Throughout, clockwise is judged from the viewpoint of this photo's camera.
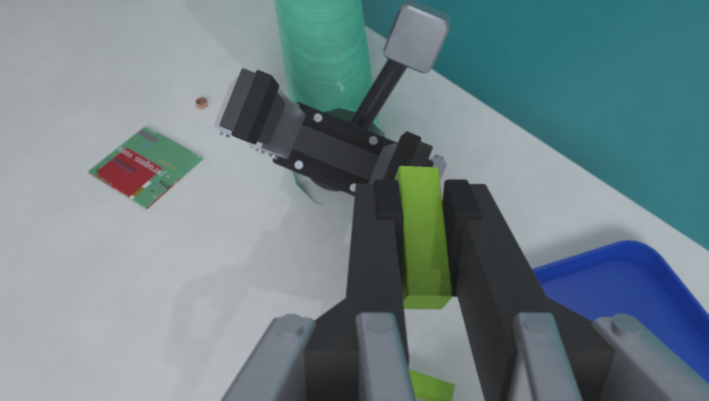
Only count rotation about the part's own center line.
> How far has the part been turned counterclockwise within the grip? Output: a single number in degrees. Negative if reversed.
-6
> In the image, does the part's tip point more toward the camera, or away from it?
away
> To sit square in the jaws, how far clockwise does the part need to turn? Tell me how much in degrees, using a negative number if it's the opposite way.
-6
